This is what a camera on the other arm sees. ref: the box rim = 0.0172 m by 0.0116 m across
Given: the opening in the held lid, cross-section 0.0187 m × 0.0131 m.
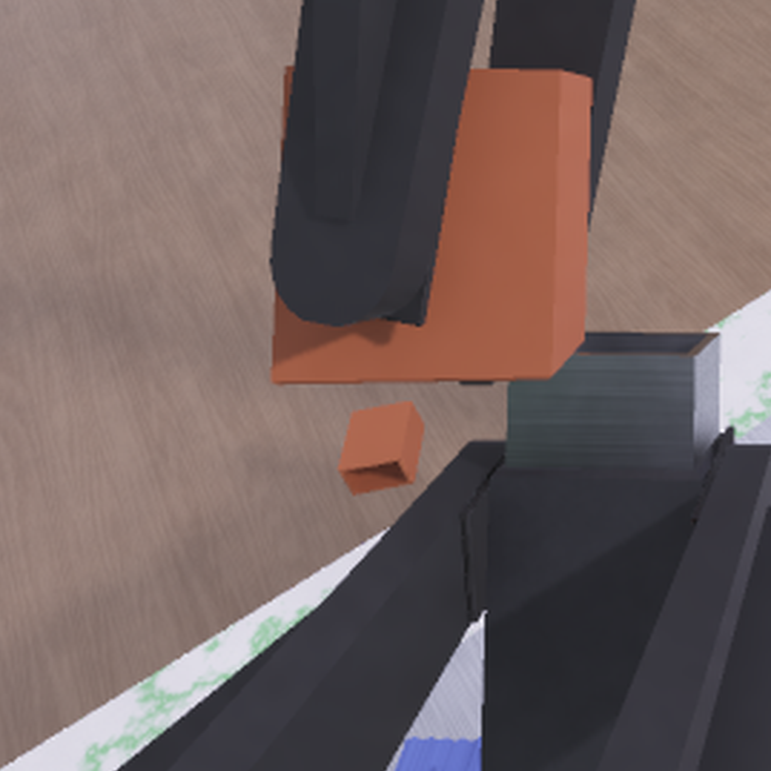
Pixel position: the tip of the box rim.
(620, 342)
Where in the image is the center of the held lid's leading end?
(442, 362)
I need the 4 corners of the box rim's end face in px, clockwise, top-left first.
(509, 353), (553, 330), (720, 332), (695, 356)
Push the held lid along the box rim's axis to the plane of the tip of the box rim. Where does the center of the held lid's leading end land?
(442, 364)
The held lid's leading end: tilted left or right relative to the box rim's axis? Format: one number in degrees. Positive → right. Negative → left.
0
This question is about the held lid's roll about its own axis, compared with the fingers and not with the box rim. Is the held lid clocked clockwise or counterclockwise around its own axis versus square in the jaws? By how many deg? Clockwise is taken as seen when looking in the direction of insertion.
counterclockwise, 18°
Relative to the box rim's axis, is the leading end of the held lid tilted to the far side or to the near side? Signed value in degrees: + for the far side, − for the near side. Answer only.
0
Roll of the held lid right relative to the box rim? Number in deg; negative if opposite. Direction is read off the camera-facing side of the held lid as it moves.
9
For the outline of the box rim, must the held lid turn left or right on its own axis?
left
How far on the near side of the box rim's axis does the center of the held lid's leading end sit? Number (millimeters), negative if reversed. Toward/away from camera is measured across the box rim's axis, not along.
5.6
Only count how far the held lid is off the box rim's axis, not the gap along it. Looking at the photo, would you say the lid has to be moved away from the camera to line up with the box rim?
Yes
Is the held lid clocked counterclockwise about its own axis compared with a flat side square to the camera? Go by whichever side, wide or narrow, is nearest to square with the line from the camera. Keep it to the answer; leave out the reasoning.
no
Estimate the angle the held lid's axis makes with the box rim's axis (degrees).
0°
